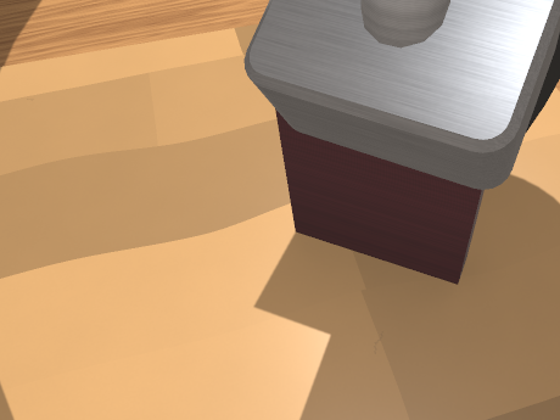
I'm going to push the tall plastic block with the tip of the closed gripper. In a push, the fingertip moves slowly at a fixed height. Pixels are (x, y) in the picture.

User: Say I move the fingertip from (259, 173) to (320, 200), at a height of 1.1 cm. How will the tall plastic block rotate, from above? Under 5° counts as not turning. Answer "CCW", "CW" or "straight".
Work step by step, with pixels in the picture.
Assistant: In the picture, it goes mostly right.
The center of mass is at (382, 190). Projected to the push's height, it's at (380, 225).
The push's line passes through the center of mass.
Pushing right, through the center of mass, slides it with almost no turn.
Answer: straight
